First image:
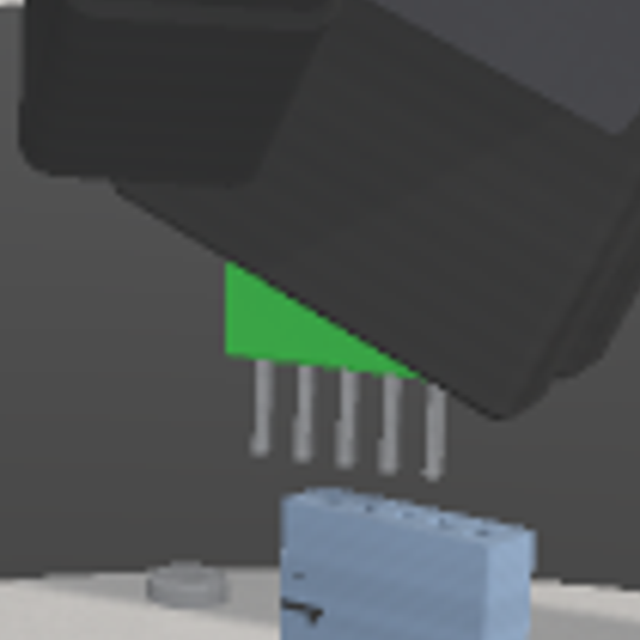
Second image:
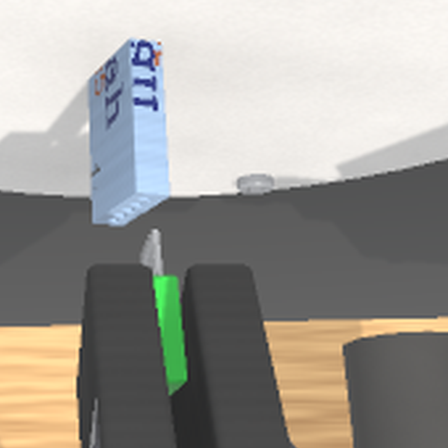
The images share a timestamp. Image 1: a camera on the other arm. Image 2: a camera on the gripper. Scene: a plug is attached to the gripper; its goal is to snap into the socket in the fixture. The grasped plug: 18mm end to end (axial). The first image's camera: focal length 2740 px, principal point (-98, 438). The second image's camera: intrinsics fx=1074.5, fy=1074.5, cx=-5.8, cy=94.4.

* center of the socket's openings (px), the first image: (405, 514)
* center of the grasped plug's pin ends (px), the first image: (346, 463)
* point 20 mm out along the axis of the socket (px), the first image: (419, 165)
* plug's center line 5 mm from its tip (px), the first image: (350, 378)
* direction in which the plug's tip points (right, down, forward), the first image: [0.01, 0.96, 0.27]
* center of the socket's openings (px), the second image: (129, 209)
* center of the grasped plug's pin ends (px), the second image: (149, 241)
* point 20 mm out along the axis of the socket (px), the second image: (136, 377)
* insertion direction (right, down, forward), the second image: [0.01, -0.93, 0.37]
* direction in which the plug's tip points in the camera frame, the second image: [-0.03, -0.92, 0.39]
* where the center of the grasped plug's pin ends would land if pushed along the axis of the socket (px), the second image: (148, 215)
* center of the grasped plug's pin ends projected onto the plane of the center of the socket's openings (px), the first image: (344, 519)
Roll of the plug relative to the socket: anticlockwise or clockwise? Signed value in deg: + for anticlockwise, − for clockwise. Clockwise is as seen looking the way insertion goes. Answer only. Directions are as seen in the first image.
16.5
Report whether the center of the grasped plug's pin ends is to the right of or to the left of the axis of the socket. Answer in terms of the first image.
left
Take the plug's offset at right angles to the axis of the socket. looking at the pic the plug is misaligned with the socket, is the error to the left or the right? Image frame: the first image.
to the left
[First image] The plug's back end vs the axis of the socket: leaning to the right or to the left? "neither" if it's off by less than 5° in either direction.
neither
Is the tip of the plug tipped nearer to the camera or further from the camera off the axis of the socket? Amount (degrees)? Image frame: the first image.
further, 2.5°
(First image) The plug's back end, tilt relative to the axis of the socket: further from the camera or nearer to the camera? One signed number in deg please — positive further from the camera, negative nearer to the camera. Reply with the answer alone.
-2.5
